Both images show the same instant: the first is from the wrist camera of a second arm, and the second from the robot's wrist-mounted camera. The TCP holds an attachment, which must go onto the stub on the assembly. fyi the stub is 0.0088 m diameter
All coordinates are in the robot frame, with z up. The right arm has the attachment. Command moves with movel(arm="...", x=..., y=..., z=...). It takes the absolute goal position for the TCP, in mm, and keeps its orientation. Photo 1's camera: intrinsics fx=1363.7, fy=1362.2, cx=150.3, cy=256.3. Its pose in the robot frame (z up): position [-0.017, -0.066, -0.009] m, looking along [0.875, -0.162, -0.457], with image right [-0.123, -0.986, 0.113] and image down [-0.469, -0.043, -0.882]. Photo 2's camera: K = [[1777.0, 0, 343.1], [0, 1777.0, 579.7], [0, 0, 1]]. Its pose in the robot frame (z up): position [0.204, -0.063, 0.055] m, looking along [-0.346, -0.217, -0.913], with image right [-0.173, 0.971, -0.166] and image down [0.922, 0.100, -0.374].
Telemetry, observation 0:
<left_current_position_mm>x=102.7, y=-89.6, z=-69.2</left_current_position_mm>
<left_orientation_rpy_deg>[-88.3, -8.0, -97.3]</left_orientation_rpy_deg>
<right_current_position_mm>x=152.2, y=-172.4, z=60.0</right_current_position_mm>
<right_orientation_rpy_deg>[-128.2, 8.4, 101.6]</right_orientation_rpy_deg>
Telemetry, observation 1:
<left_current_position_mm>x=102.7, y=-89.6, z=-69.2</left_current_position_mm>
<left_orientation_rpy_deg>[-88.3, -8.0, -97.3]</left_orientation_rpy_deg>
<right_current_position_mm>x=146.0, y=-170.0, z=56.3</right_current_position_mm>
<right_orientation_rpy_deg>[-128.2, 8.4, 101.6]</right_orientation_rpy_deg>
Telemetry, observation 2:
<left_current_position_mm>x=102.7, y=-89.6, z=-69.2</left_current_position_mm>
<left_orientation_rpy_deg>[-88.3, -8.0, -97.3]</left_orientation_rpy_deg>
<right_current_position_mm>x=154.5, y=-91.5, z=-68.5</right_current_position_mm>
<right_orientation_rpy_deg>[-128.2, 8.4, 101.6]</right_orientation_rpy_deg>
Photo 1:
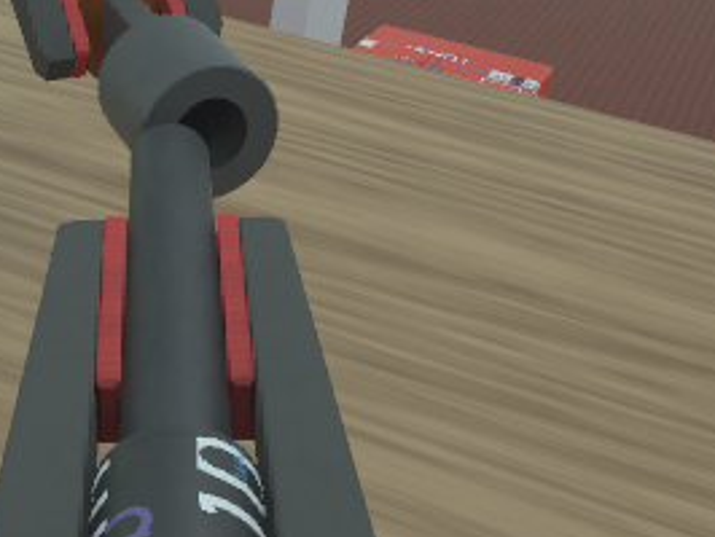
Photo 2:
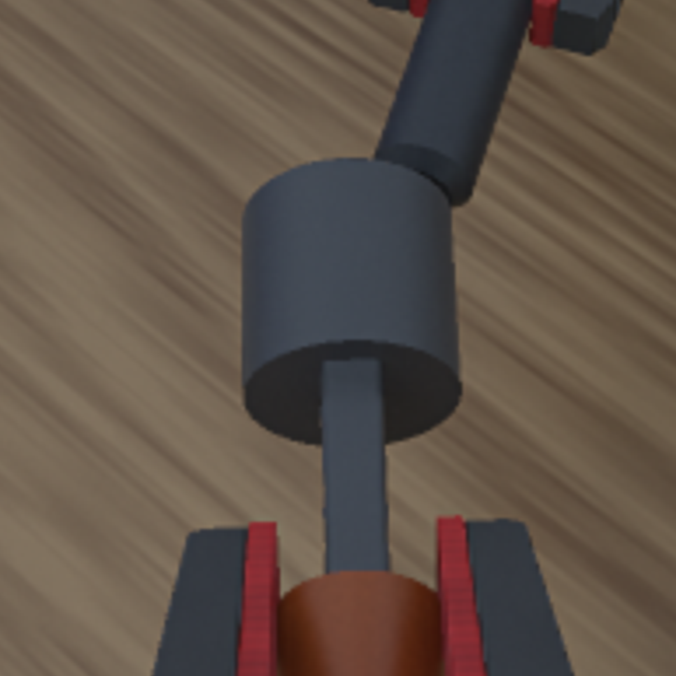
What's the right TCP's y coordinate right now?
-91.5 mm
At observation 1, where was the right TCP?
x=146.0, y=-170.0, z=56.3
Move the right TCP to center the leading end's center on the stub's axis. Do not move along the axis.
movel(arm="right", x=155.1, y=-86.9, z=-69.5)
